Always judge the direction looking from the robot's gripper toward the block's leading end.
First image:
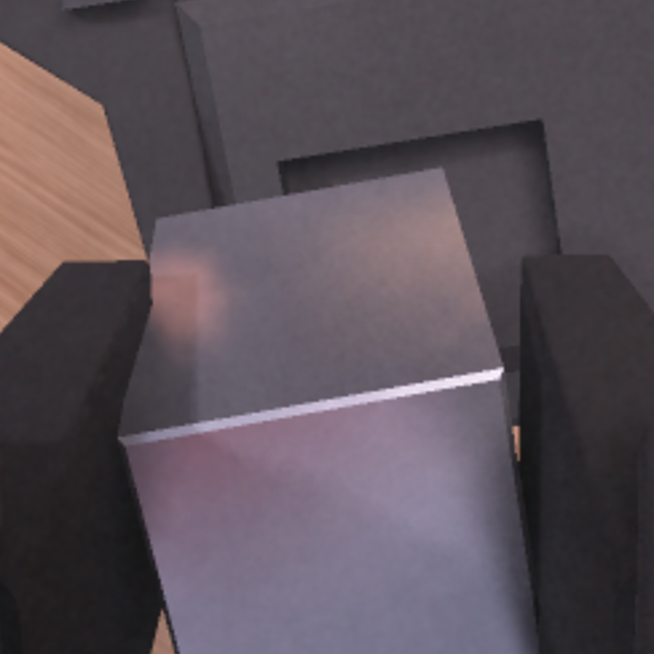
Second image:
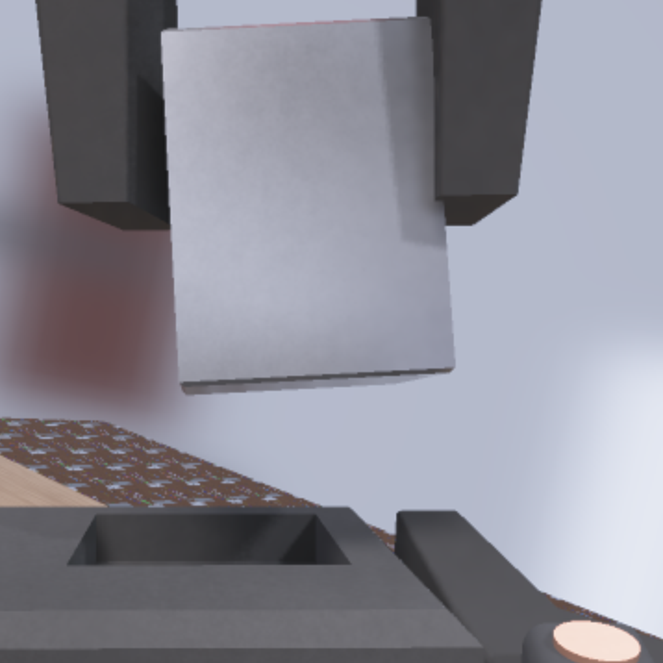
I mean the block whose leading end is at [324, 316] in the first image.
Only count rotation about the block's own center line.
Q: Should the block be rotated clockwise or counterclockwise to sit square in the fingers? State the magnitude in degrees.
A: Clockwise, 9°

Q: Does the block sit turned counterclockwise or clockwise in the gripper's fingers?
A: Counterclockwise

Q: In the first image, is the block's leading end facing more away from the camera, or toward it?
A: Away
